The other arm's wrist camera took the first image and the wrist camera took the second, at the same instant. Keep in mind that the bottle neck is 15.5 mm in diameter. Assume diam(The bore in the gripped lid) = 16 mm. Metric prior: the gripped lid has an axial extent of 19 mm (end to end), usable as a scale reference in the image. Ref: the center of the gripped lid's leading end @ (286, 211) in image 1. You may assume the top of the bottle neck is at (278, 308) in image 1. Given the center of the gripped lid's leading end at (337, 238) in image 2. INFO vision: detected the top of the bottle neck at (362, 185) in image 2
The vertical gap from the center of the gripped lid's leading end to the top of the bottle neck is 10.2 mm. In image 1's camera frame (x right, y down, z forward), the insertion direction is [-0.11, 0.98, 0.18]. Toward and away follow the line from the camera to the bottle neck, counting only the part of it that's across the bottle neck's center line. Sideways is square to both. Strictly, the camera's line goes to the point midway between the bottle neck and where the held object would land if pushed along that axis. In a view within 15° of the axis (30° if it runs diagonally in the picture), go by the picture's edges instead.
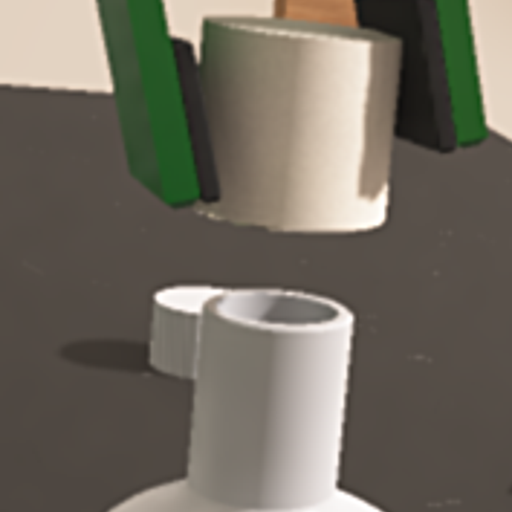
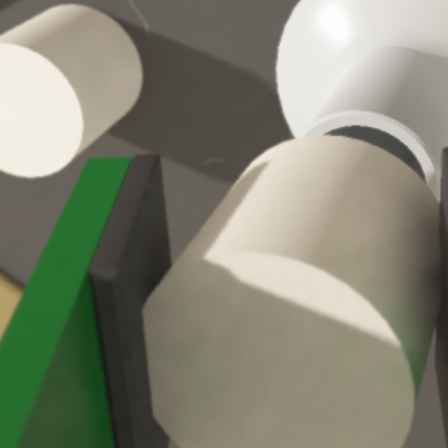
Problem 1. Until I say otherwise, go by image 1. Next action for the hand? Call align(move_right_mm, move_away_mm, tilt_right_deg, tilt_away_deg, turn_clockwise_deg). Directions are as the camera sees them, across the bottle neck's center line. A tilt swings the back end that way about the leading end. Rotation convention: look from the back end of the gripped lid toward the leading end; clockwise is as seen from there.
align(0.1, 0.1, 0, 0, 0)

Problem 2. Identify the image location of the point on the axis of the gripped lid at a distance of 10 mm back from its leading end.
(295, 114)

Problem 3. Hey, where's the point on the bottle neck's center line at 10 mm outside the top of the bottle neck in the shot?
(286, 213)

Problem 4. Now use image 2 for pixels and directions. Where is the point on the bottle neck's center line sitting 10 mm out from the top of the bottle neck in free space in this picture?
(337, 238)

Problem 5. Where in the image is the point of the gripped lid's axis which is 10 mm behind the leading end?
(305, 305)

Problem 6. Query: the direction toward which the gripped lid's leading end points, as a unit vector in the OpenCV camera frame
[0.19, -0.33, 0.92]

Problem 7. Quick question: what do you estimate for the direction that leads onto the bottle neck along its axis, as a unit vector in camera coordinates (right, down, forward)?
[0.19, -0.33, 0.92]

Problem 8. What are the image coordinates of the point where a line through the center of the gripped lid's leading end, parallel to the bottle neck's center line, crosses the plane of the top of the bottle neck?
(363, 184)

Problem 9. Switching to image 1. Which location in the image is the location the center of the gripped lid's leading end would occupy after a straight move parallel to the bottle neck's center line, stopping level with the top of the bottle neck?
(277, 308)
